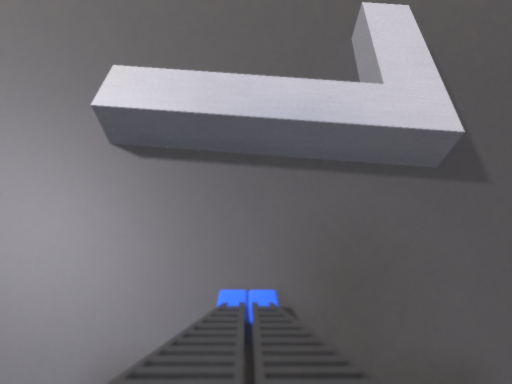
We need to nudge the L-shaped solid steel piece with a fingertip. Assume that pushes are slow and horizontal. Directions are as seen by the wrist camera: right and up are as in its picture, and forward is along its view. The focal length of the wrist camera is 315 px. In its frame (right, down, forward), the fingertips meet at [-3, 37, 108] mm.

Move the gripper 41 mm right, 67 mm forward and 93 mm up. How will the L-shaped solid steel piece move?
It slides along with almost no turn.
